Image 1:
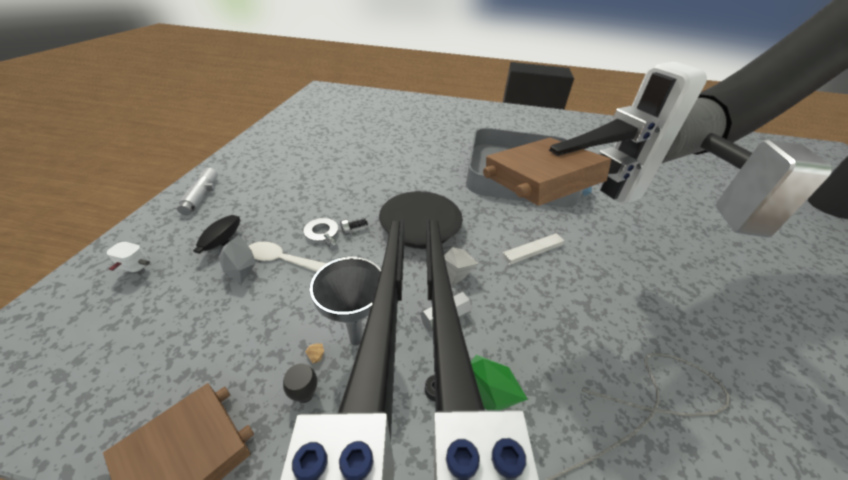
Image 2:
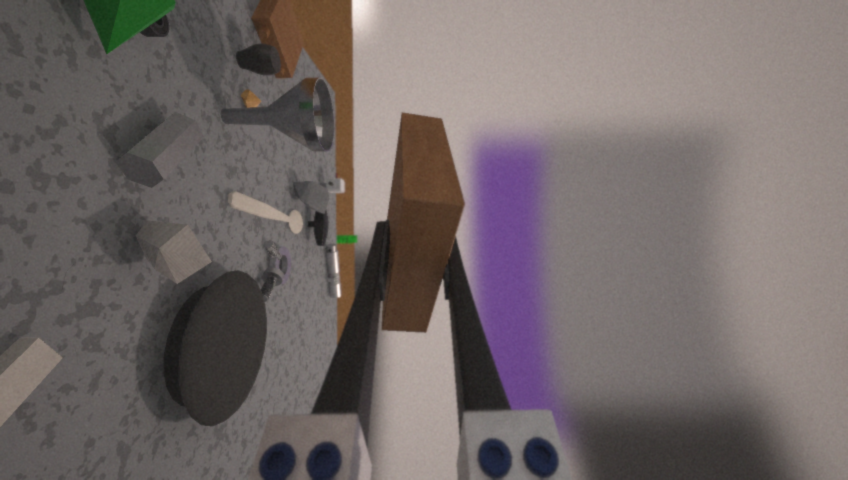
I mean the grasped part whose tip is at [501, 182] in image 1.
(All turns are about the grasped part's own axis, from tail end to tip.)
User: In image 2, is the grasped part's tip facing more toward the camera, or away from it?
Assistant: Away
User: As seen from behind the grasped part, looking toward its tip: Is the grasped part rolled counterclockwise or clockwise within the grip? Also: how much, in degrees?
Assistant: 11° clockwise
